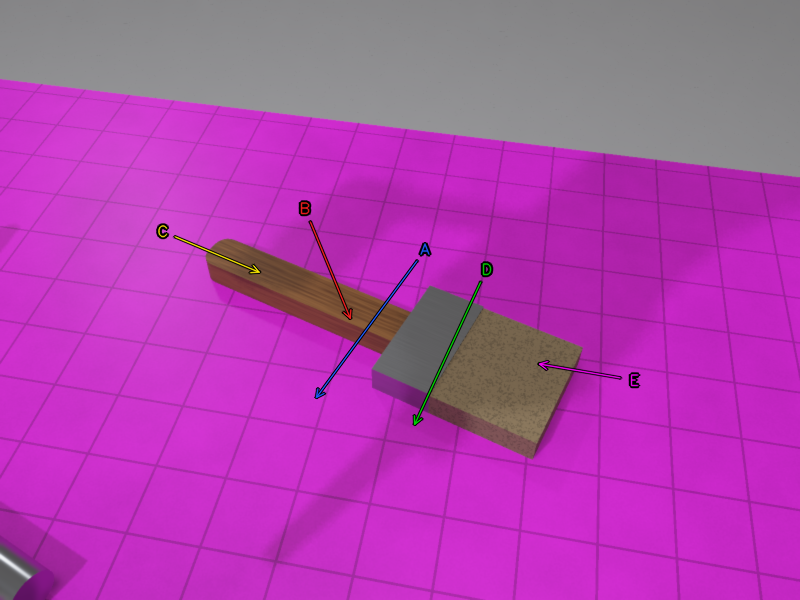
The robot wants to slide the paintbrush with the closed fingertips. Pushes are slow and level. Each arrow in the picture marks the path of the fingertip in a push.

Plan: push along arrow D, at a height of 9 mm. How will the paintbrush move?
It slides, and turns clockwise by about 40° (seen from above).
